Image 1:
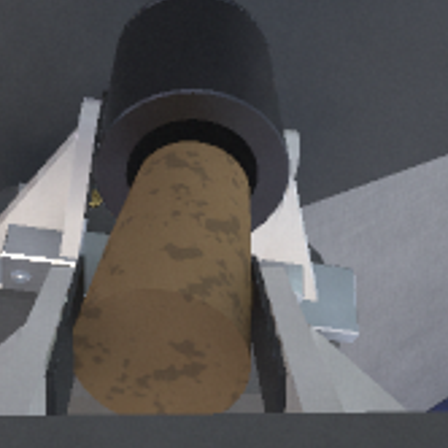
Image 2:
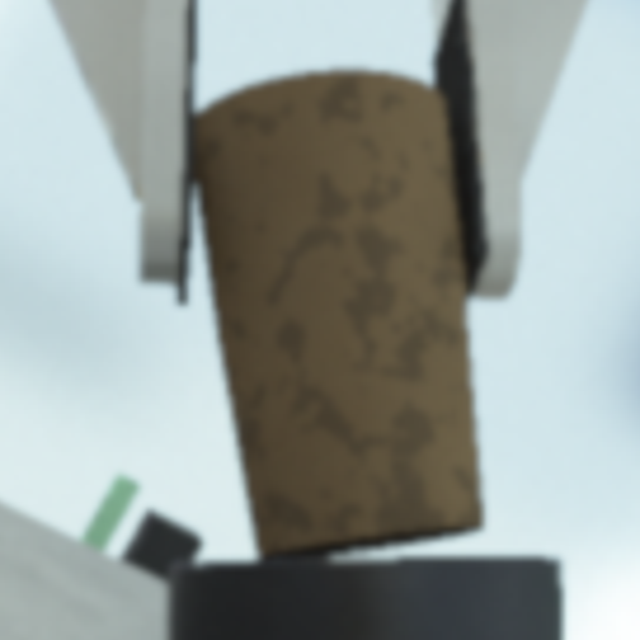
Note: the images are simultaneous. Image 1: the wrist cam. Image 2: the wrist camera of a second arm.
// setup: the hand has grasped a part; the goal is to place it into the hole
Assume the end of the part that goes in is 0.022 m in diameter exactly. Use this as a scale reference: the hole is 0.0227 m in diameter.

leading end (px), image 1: (192, 191)
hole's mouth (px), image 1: (192, 175)
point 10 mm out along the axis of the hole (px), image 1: (192, 212)
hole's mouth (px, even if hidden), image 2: (366, 561)
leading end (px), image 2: (371, 544)
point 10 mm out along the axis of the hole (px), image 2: (364, 445)
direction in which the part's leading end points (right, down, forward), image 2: [0.13, 0.97, -0.20]
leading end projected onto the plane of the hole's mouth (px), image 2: (371, 560)
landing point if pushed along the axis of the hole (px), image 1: (192, 186)
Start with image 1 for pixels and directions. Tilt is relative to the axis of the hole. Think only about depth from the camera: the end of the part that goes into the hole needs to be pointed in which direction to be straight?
Toward the camera
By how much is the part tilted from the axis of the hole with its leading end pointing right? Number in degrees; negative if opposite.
6
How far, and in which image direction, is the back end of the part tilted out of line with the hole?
6° to the left
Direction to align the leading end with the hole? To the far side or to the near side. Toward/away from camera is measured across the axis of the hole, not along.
near side
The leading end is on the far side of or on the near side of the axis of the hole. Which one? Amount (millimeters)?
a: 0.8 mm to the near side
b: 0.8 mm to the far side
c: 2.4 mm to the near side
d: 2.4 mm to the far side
d
